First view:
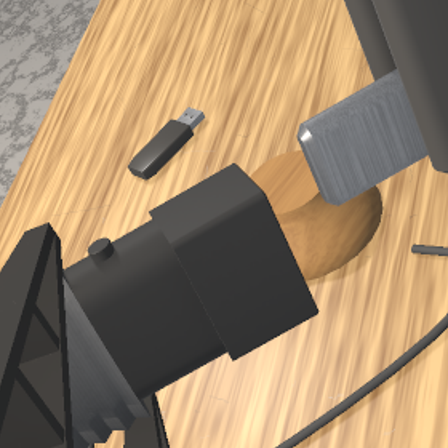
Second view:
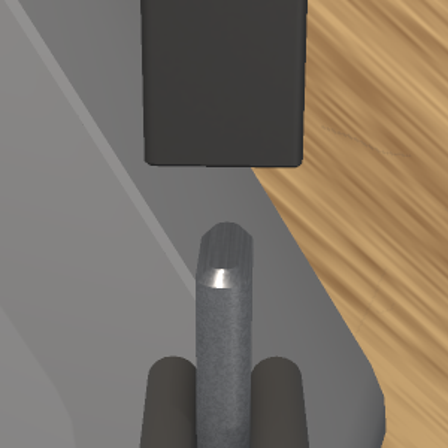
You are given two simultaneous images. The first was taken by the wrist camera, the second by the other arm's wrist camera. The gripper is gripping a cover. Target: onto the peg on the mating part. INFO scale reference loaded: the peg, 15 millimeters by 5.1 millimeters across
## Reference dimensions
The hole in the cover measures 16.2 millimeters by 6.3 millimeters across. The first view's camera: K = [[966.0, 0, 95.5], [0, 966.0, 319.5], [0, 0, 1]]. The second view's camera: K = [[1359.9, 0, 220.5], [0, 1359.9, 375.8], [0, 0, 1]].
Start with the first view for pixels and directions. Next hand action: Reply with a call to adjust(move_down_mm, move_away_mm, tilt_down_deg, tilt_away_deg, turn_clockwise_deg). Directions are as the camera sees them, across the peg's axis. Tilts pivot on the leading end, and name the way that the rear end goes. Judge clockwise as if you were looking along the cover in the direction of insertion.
adjust(-6.5, -3.6, 0, 0, 0)
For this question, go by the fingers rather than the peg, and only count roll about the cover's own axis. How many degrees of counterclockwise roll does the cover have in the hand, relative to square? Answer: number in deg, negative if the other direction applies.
7
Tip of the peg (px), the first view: (312, 169)
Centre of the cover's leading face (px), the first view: (277, 237)
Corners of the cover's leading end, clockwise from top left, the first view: (233, 160), (265, 192), (321, 315), (287, 276)
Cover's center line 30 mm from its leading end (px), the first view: (111, 331)
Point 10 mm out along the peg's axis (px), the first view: (254, 202)
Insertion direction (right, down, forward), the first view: [0.87, -0.49, -0.06]
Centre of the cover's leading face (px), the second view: (227, 129)
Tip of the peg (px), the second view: (225, 244)
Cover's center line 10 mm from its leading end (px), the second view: (228, 25)
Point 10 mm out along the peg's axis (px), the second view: (225, 143)
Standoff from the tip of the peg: 9.1 mm
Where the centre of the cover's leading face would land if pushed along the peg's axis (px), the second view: (227, 217)
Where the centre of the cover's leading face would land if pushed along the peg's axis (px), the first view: (328, 208)
